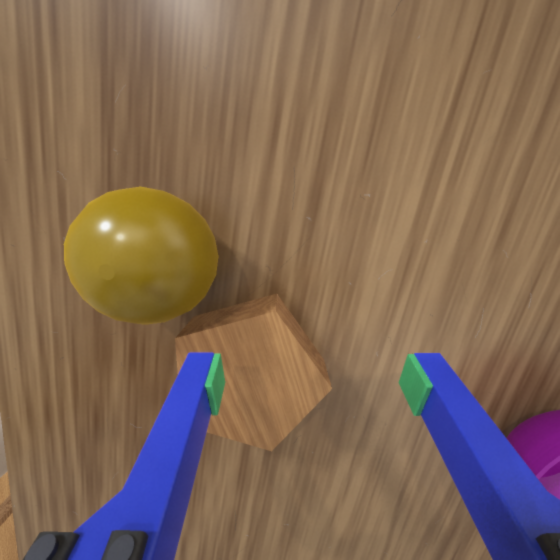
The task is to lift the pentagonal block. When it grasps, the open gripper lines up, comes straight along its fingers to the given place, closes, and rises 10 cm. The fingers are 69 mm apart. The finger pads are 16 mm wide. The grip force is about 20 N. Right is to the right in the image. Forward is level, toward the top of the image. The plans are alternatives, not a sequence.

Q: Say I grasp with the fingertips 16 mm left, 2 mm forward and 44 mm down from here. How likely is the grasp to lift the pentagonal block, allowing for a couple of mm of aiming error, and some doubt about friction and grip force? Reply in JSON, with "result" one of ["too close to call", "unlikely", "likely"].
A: {"result": "unlikely"}

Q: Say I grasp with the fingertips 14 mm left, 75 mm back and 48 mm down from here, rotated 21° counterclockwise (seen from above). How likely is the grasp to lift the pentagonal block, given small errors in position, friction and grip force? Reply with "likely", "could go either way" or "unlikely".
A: unlikely
